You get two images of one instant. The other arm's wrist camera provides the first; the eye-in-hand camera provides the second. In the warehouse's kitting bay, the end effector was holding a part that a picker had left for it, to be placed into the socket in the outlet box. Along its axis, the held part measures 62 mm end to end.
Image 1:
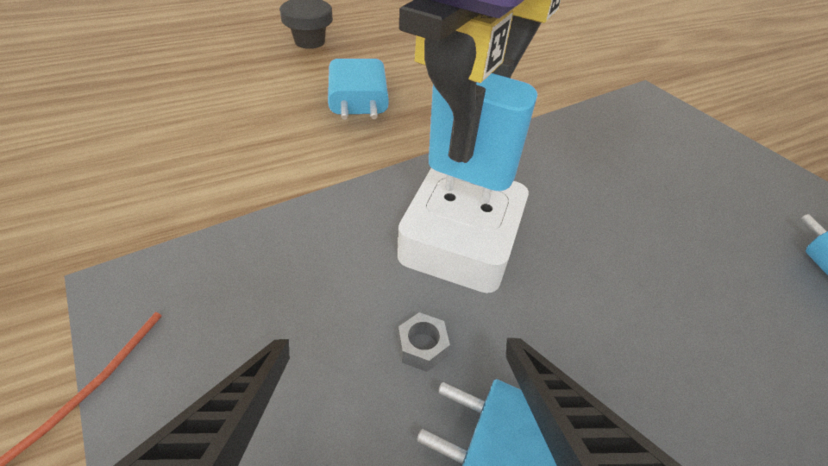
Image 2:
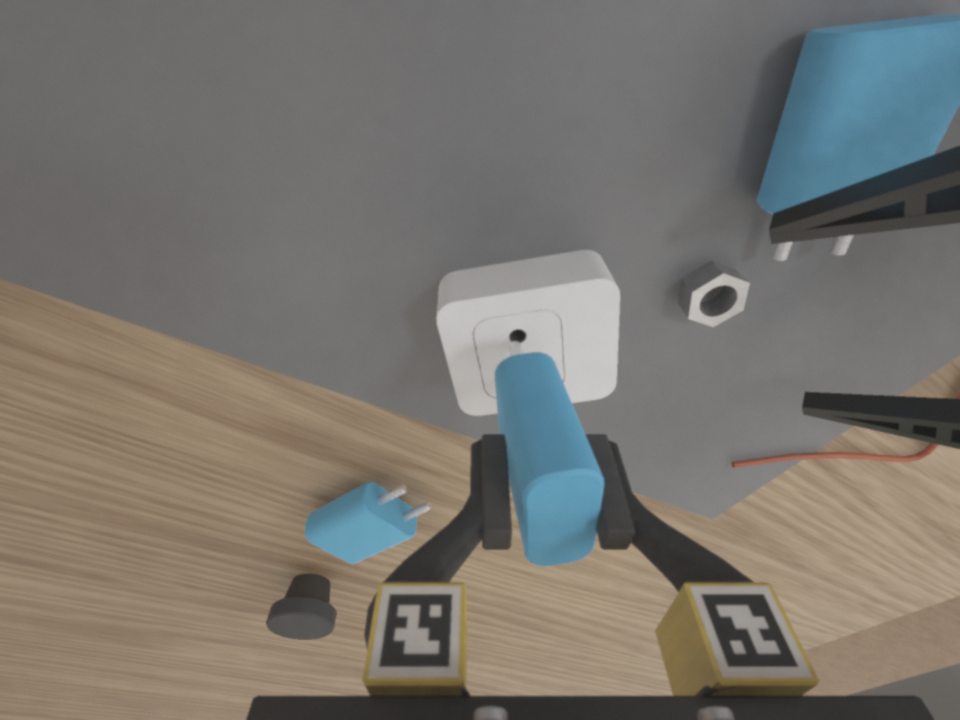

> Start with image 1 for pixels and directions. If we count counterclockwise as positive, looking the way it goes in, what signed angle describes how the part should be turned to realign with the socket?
4°

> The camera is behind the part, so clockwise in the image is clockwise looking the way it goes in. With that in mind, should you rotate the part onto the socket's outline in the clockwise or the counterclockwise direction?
Rotate it in the counterclockwise direction.
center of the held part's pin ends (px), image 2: (515, 367)
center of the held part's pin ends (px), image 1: (467, 194)
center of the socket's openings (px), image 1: (468, 202)
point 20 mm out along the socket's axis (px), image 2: (527, 396)

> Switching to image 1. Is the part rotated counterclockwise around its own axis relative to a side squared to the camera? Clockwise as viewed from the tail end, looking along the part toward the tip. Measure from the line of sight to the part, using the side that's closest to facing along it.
no
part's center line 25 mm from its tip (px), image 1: (473, 156)

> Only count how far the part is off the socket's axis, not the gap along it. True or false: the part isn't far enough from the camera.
False
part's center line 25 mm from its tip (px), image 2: (530, 417)

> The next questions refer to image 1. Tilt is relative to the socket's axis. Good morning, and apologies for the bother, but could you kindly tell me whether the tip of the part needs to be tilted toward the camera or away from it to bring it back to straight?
Toward

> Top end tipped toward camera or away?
toward
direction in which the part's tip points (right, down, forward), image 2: [-0.12, -0.62, 0.78]
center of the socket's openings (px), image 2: (520, 358)
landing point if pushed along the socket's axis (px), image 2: (514, 362)
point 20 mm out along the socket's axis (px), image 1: (474, 171)

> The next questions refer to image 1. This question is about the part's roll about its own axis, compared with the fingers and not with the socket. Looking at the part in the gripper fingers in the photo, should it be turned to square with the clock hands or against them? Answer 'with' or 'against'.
with

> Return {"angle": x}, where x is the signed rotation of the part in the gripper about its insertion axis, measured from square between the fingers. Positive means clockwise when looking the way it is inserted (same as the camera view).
{"angle": -5}
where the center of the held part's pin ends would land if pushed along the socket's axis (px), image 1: (466, 198)

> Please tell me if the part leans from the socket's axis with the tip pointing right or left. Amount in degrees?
1 degree right
